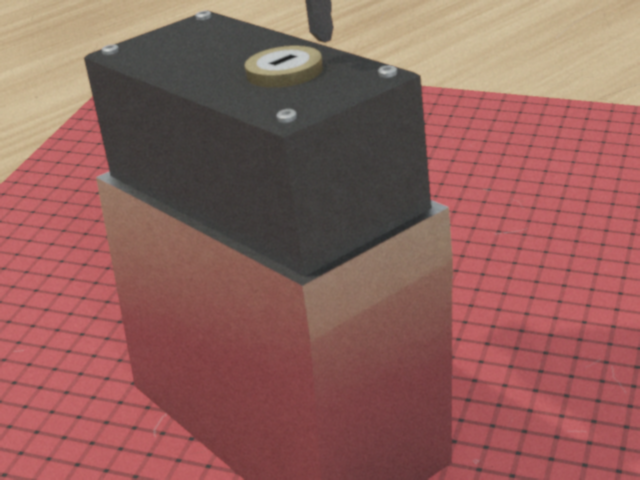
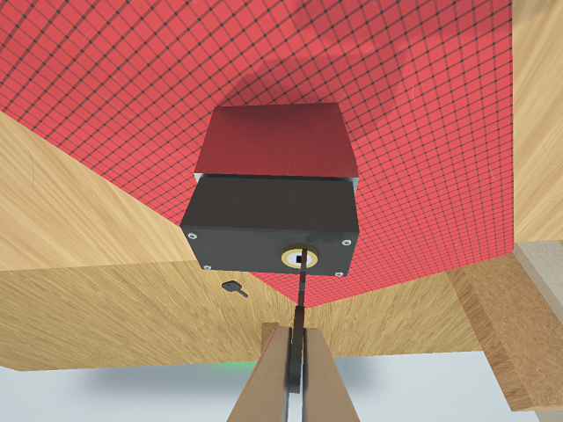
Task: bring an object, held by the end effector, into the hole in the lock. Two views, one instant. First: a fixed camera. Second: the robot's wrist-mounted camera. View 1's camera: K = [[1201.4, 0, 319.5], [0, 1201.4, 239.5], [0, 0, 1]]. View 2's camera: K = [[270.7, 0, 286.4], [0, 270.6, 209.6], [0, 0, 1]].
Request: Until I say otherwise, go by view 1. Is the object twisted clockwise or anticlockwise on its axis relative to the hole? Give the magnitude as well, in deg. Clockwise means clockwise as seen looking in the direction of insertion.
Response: 0.0 deg

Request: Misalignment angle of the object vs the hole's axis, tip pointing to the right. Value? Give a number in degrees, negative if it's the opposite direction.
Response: 0.5

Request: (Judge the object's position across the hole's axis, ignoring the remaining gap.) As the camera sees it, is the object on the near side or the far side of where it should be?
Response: the far side

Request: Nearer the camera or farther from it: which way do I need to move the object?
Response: Nearer the camera.

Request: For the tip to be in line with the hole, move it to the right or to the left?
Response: Left

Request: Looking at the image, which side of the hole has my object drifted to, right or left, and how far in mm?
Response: Right, 10.7 mm
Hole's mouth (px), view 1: [283, 60]
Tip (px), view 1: [324, 41]
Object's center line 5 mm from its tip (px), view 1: [322, 21]
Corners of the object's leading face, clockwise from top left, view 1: [318, 41], [324, 39], [331, 40], [325, 43]
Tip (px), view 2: [304, 249]
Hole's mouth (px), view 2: [299, 259]
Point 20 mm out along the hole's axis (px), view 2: [297, 296]
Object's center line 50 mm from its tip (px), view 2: [296, 366]
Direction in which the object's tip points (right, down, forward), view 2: [0.11, -0.73, 0.67]
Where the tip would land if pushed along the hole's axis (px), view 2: [304, 246]
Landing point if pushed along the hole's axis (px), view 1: [325, 47]
